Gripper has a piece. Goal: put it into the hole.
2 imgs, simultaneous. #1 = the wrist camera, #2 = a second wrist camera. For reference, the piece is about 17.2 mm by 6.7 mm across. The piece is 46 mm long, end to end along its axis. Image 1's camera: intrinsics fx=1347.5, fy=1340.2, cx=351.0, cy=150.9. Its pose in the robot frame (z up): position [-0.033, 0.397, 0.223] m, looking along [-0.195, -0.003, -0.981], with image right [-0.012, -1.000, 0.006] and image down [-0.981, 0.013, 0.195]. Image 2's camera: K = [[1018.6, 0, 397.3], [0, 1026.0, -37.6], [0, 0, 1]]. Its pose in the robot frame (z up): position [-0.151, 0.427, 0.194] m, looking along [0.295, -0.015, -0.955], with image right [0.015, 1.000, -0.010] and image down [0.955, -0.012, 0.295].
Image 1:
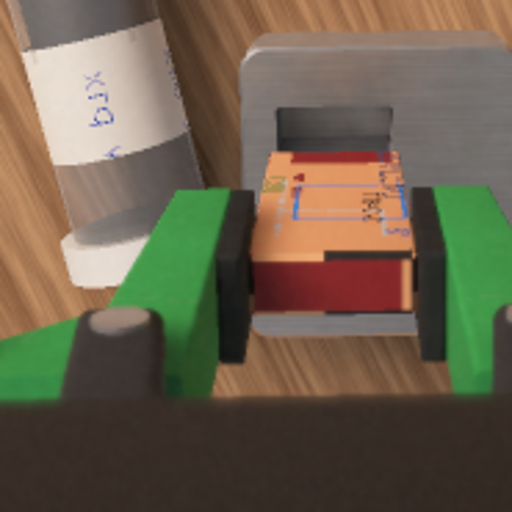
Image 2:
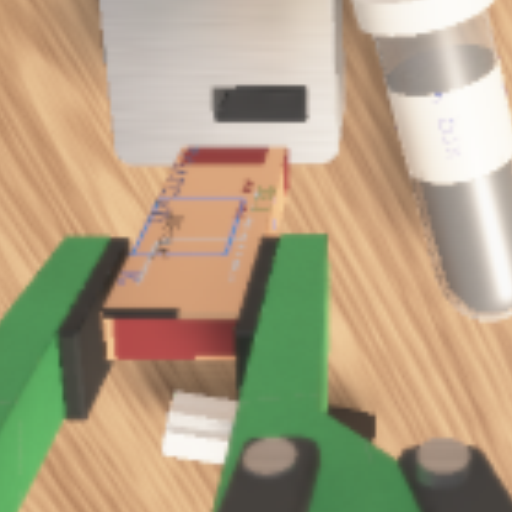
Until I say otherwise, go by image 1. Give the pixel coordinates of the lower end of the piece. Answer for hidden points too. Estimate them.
(334, 175)
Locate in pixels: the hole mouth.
(334, 130)
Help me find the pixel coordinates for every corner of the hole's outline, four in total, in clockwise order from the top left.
(275, 107), (393, 105), (393, 152), (276, 154)
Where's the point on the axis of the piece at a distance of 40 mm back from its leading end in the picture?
(333, 268)
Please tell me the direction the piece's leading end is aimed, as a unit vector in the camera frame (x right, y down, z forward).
[-0.01, -0.23, 0.97]
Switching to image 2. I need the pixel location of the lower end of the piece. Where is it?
(236, 164)
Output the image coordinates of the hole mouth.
(260, 104)
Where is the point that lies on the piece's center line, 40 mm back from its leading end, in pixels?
(183, 310)
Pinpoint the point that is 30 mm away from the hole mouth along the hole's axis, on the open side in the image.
(233, 185)
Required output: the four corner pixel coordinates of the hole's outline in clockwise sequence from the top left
(210, 86), (307, 85), (308, 121), (213, 122)
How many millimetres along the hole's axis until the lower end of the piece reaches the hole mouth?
25.7 mm
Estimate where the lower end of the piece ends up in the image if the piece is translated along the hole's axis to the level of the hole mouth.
(258, 96)
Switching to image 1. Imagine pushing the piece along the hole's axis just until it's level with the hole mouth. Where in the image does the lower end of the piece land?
(335, 139)
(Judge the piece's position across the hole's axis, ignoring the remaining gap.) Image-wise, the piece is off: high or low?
Low
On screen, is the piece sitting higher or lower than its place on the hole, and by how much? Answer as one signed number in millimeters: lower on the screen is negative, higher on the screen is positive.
-1.5 mm
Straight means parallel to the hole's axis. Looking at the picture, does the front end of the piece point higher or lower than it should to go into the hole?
higher
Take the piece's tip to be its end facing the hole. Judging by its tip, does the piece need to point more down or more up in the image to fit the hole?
down
